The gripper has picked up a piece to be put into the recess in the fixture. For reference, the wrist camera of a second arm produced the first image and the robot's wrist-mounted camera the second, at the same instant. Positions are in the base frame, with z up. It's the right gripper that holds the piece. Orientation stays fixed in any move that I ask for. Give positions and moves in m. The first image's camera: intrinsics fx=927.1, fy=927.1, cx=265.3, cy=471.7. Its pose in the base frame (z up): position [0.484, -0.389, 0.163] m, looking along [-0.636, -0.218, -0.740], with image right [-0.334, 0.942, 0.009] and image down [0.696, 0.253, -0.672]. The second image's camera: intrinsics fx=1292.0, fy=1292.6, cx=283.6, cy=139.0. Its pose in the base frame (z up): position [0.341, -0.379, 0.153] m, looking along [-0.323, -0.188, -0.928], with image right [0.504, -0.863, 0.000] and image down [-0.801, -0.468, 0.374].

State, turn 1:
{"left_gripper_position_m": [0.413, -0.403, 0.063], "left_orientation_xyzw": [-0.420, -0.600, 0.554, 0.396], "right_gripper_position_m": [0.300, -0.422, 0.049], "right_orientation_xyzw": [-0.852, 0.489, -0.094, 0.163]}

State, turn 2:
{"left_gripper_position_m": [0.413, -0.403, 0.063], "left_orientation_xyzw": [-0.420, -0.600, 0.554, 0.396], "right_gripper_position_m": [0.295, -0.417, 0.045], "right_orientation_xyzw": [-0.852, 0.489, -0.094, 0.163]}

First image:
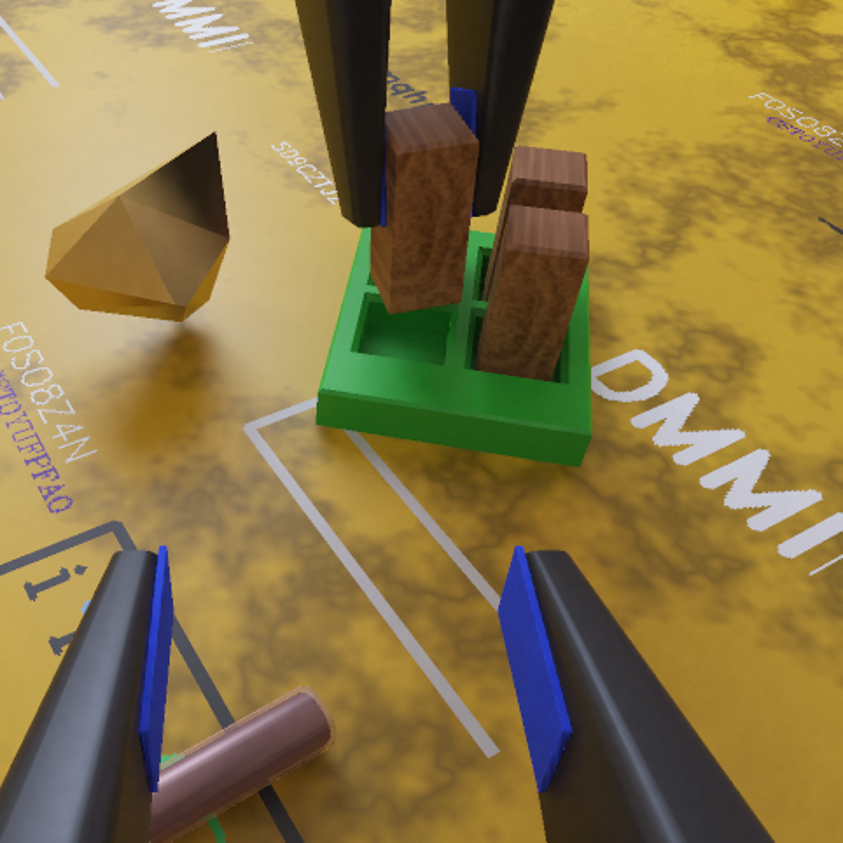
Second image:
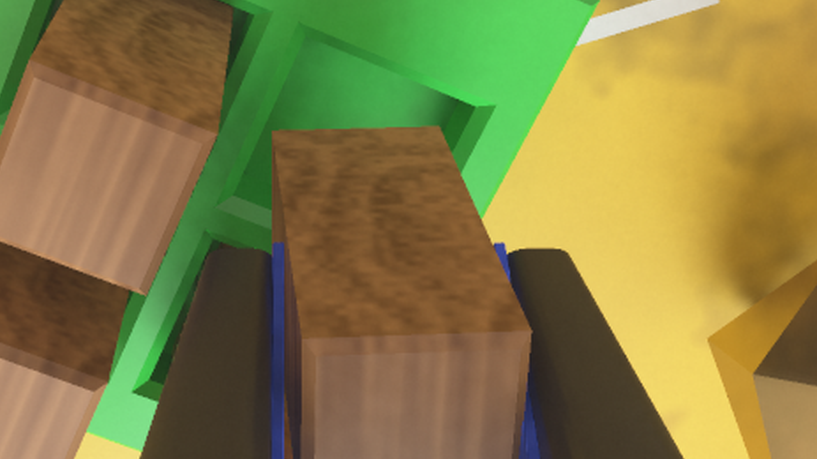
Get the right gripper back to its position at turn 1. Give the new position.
[0.300, -0.422, 0.049]
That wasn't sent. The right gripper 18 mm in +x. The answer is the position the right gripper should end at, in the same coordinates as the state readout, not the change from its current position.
[0.313, -0.417, 0.045]
